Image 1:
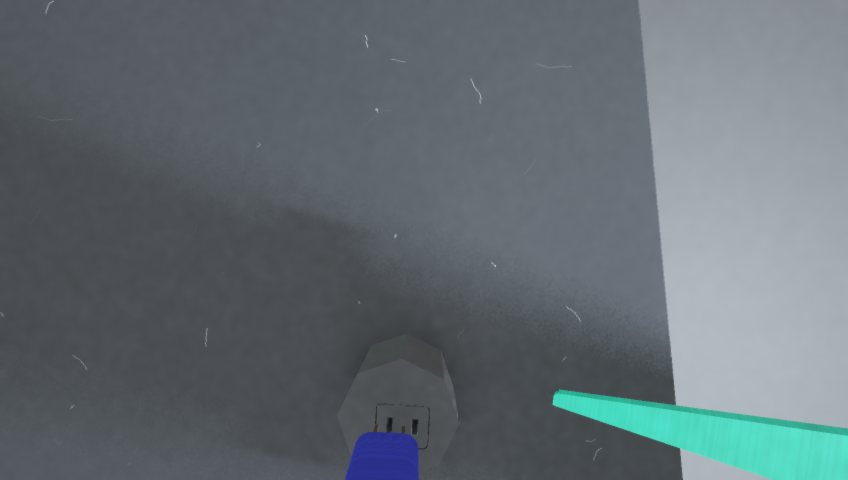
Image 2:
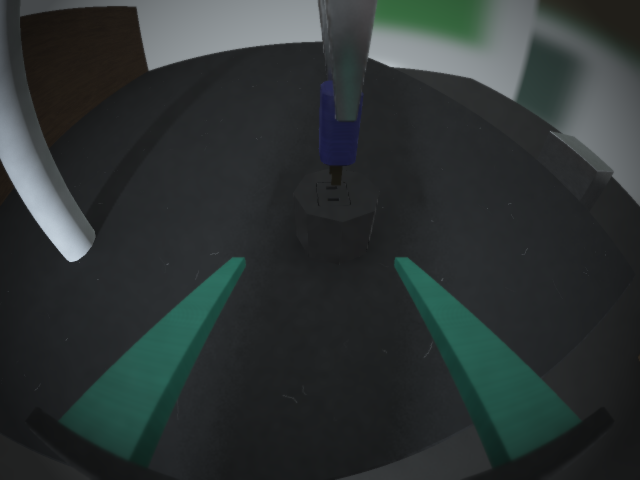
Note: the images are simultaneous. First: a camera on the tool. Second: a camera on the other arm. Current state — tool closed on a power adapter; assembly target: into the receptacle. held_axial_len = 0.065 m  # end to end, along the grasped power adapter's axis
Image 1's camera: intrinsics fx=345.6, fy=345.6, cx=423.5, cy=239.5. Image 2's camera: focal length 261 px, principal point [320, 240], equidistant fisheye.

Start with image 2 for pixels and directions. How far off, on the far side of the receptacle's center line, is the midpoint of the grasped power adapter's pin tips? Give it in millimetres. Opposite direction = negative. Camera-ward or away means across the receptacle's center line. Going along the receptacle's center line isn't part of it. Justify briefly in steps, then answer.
Image 2: leading end at [334, 179], receptacle at [332, 193]
Image 1: leading end at [389, 431], receptacle at [402, 426]
Let g be the gap along the axis, d the offset away from image 2's camera, and s the offset to the right in image 2
s ≈ 0.9 mm
In image 2 it looks 9.6 mm out along the axis: 0.79 g + 0.62 d = 9.6
In image 1 it looks -5.4 mm across the axis (right is positive): -1.0 d + 0.07 s = -5.4
Solving: g = 7.9 mm, d = 5.5 mm
Answer: +5.5
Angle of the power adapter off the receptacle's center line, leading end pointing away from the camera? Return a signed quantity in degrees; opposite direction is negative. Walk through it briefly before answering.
If it were straight, the power adapter would be seen about 55° from end-on
It's seen about 54° from end-on
Its rear end leans 55 - 54 = 1° closer to the camera, so its leading end points farther from the camera
Answer: +1
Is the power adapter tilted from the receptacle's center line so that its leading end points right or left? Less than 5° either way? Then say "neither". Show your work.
Leading end at [334, 179]
30 mm back along its center line: [337, 140]
If it were straight, that would be at [336, 139]
The difference has a component of 1.2 px right
At about 1.64 px/mm, that's 1.2 / 1.64 = 0.7 mm
Its rear end leans asin(0.7 / 30) = 1° that way, so its leading end points left
Answer: neither
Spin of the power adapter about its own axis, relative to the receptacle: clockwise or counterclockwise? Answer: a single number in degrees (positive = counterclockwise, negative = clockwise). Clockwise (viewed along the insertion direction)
0
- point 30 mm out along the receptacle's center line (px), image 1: [396, 467]
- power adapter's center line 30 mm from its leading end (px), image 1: [383, 474]
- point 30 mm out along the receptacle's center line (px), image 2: [334, 155]
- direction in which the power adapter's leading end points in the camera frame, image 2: [-0.02, 0.64, 0.77]
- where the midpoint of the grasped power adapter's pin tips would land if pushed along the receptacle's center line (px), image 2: [334, 188]
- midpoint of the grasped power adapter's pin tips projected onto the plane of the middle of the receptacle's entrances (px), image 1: [391, 422]
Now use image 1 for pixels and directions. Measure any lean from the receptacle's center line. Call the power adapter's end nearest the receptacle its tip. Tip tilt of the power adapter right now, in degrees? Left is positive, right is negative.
+2°
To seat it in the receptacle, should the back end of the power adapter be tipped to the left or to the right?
left
